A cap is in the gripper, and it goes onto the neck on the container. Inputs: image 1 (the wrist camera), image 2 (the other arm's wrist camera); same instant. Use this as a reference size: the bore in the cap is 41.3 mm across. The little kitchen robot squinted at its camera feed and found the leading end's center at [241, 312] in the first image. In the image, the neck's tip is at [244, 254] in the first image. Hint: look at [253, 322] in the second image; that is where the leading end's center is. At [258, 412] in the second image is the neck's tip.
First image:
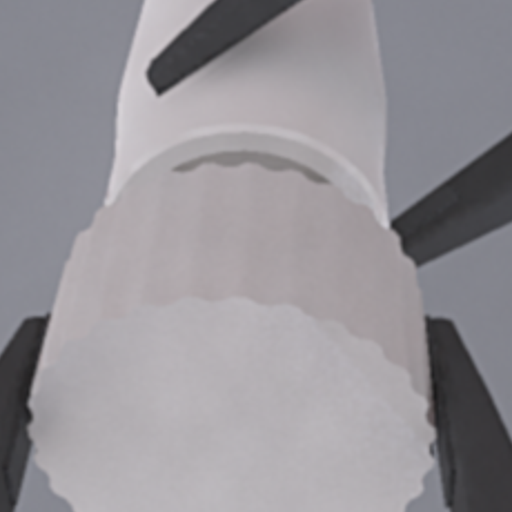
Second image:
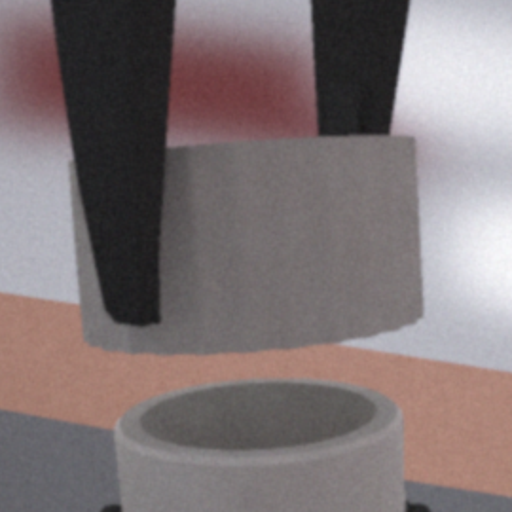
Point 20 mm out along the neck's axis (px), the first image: [239, 348]
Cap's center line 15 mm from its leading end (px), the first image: [234, 394]
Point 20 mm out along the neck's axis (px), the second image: [250, 271]
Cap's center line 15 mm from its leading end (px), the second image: [246, 213]
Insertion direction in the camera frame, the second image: [0.02, 0.97, 0.25]
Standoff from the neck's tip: 12.8 mm
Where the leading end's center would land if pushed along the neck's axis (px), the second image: [258, 412]
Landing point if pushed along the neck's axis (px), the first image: [244, 254]
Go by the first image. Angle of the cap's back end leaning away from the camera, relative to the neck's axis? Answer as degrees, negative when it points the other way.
2.8
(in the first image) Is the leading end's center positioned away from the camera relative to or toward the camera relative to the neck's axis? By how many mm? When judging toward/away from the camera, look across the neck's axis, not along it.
0.0 mm
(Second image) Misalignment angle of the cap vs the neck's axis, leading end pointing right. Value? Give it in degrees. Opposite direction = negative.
1.4
